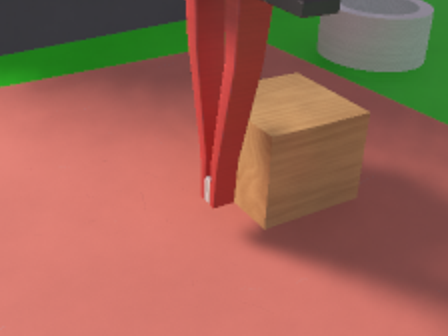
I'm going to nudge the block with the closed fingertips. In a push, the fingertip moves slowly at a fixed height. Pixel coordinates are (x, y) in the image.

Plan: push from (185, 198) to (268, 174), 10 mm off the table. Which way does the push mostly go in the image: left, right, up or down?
right

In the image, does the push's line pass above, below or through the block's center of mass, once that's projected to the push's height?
Through it

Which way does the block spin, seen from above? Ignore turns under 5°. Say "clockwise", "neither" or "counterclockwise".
neither
